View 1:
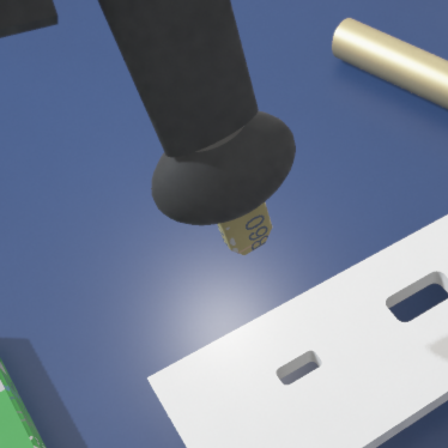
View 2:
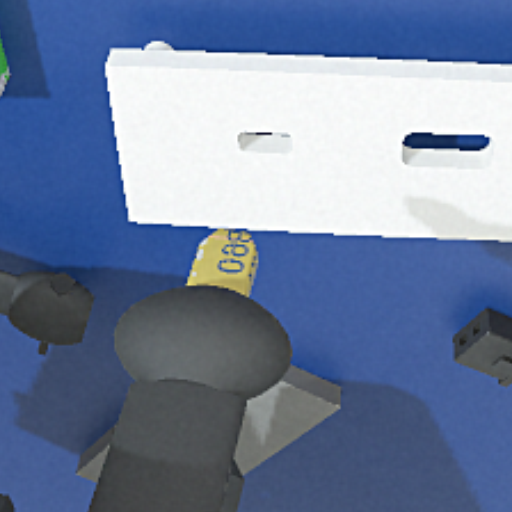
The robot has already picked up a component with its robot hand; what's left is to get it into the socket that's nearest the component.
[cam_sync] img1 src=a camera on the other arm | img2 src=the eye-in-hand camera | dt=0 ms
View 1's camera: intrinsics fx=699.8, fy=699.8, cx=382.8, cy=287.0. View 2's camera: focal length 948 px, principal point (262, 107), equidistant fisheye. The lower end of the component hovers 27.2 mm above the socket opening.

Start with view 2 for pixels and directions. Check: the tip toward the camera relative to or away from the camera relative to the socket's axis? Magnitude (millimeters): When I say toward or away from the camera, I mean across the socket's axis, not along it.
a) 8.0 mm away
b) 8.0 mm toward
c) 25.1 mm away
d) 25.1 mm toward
b
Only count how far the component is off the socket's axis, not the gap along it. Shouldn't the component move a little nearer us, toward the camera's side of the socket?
No
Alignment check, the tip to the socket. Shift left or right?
right
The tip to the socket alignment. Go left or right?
right
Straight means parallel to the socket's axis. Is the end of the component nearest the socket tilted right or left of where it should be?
right
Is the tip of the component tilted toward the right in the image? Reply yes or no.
yes
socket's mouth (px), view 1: (298, 367)
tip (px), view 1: (252, 245)
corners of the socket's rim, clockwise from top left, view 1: (273, 370), (312, 348), (324, 364), (284, 387)
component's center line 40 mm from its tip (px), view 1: (174, 20)
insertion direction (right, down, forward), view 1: [-0.03, 0.57, 0.82]
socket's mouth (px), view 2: (265, 142)
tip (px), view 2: (234, 234)
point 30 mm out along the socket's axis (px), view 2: (242, 296)
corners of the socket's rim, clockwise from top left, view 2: (237, 131), (292, 134), (292, 154), (238, 151)
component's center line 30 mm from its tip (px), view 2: (174, 439)
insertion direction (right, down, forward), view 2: [0.10, -0.62, 0.78]
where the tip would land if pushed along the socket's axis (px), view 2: (256, 99)
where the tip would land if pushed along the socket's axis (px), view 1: (270, 337)
